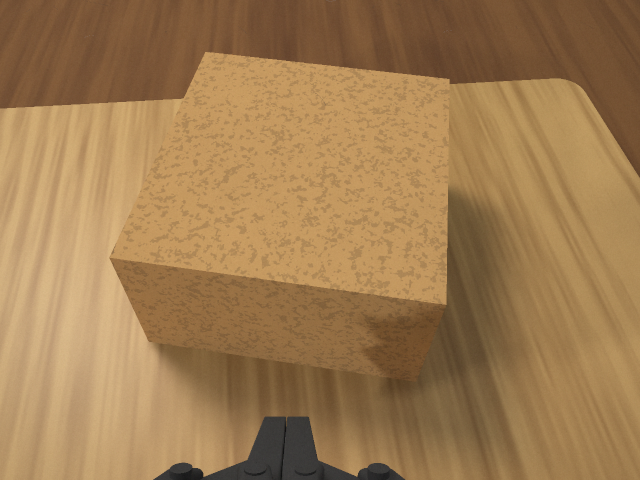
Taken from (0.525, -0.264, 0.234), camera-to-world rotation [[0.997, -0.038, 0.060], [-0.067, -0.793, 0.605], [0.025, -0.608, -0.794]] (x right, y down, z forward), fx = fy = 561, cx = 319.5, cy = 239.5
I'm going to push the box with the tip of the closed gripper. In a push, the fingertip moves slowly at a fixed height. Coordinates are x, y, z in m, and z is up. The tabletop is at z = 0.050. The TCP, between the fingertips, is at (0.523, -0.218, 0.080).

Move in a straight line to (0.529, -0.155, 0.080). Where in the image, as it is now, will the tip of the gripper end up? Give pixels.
(298, 260)

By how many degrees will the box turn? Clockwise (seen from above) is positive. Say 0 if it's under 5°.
0

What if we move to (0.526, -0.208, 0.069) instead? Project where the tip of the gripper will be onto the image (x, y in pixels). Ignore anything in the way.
(297, 430)
